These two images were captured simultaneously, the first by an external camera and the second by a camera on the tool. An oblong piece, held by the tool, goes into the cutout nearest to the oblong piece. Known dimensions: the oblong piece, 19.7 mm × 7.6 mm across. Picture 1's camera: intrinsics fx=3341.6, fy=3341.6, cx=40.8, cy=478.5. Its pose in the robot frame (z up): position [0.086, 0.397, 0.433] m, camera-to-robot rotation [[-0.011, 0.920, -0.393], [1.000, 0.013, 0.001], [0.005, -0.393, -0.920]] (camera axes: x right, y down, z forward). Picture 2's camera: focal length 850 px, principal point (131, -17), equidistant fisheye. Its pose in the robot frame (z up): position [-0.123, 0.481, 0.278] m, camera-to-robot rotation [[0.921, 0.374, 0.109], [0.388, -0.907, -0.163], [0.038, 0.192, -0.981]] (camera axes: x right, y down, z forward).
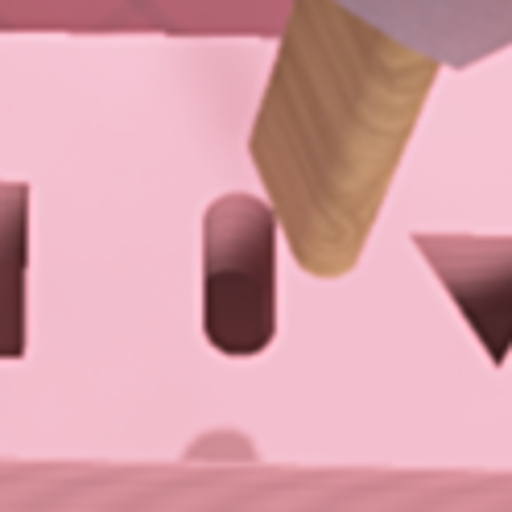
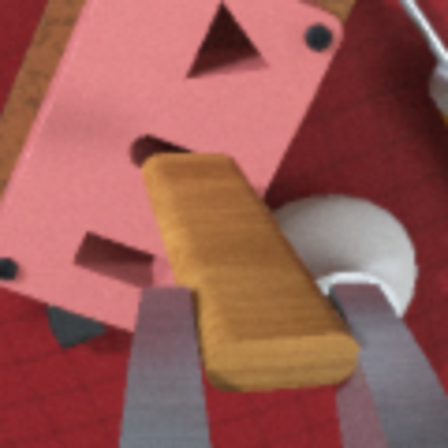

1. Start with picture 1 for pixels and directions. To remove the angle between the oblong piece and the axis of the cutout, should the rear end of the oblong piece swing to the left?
yes
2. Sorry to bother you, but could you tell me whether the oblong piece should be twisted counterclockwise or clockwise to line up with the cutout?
Clockwise
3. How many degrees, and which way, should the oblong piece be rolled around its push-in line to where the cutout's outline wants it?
21° clockwise.
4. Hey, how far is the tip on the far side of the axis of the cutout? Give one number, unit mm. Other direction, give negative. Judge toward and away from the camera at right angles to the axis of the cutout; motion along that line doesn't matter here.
1
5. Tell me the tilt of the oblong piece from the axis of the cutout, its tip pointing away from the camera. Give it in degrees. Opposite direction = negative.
1
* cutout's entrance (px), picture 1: (239, 273)
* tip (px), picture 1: (304, 196)
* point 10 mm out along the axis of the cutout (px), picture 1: (245, 232)
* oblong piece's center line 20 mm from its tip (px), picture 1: (337, 106)
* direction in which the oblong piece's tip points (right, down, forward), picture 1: [-0.09, 0.37, 0.92]
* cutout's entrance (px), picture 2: (172, 161)
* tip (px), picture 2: (190, 171)
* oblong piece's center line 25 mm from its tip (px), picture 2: (213, 218)
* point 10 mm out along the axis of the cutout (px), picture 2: (176, 180)
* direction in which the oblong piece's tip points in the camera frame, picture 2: [-0.09, -0.12, 0.99]
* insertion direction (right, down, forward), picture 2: [-0.04, -0.19, 0.98]
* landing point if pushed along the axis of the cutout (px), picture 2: (182, 139)
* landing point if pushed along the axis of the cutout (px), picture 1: (291, 272)
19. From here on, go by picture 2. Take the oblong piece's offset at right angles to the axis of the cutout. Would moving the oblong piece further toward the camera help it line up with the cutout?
No
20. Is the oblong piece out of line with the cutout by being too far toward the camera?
Yes
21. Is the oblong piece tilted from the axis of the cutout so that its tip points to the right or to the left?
left
